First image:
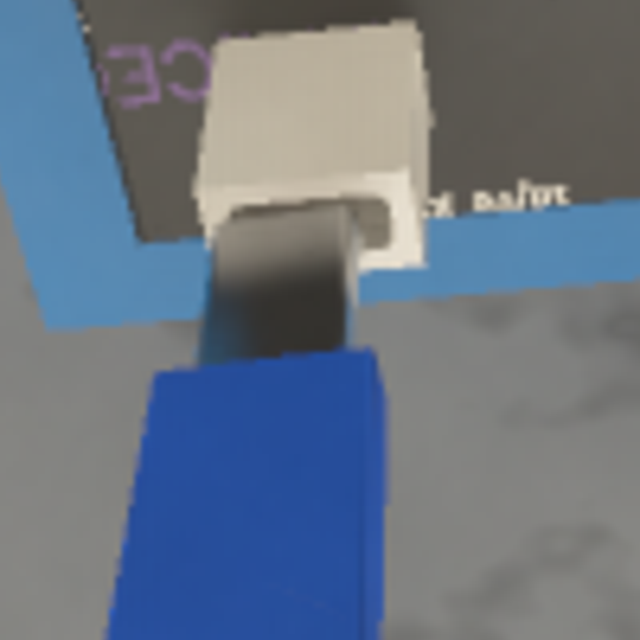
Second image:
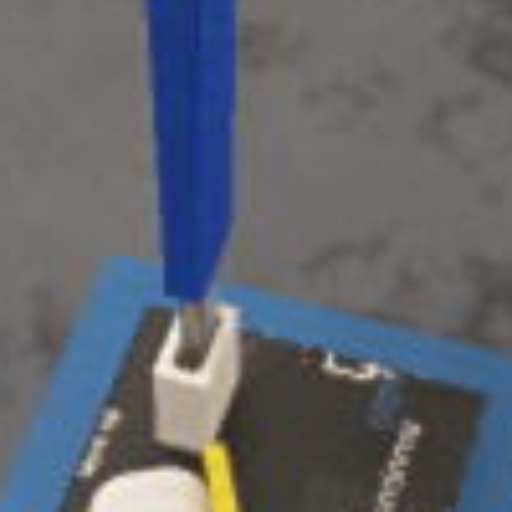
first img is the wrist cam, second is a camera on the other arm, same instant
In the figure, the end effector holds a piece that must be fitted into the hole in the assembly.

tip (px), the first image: (287, 231)
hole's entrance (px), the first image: (311, 228)
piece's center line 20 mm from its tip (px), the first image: (263, 464)
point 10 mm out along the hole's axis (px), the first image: (300, 338)
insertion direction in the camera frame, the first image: [0.00, -0.72, 0.69]
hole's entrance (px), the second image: (196, 340)
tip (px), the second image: (200, 331)
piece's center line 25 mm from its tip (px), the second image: (197, 198)
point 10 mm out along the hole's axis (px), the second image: (195, 290)
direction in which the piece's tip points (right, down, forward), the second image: [0.02, 0.52, 0.85]
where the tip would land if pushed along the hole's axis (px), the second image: (200, 331)
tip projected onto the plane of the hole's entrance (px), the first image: (287, 230)

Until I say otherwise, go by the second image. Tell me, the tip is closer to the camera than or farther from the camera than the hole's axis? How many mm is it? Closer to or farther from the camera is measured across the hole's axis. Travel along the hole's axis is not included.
1 mm farther

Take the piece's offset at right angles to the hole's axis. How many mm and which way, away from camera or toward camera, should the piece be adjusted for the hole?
1 mm toward the camera.
